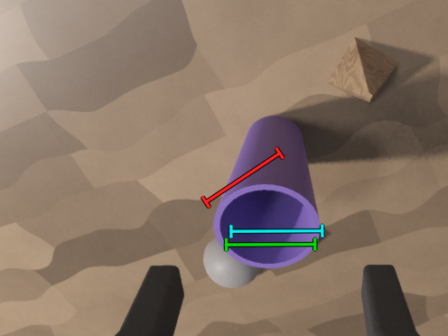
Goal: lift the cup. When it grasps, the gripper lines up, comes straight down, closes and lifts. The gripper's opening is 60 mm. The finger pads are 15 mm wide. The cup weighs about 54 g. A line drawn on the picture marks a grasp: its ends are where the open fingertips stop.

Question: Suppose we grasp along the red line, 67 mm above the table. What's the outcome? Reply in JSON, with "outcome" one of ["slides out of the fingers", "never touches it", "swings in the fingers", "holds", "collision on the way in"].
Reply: {"outcome": "collision on the way in"}
